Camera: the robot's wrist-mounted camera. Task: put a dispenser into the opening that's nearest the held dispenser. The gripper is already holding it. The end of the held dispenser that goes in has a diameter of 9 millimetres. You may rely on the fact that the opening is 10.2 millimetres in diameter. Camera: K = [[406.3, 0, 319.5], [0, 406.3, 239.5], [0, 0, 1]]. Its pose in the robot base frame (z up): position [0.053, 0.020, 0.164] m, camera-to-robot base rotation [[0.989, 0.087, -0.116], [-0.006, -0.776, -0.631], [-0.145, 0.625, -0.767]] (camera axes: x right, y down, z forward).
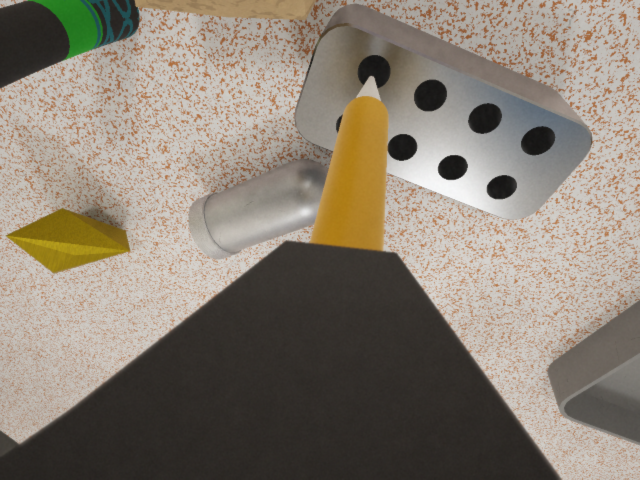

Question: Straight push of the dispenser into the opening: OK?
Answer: Yes. It's lined up and straight, so slide it straight in.
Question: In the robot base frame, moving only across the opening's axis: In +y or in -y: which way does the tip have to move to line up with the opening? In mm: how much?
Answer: 0.2 mm -y
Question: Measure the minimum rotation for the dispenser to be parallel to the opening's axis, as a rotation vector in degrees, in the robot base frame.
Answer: [0, 0, 0]
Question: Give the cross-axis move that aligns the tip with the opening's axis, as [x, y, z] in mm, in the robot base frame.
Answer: [0.5, -0.2, 0.0]
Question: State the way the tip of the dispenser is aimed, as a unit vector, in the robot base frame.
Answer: [0.00, 0.00, -1.00]
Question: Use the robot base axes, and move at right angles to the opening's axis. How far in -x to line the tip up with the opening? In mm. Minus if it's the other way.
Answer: -0.5
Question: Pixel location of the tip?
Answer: (371, 79)
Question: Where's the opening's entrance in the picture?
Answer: (373, 72)
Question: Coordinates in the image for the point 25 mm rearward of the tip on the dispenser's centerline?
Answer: (366, 111)
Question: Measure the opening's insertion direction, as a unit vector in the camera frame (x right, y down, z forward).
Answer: [0.14, -0.62, 0.77]
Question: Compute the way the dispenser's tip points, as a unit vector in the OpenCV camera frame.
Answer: [0.14, -0.62, 0.77]
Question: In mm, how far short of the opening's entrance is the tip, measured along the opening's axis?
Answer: 7.5 mm
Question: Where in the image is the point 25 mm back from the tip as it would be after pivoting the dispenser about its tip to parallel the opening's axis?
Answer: (366, 111)
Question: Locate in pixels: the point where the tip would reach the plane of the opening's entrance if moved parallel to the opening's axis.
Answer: (372, 71)
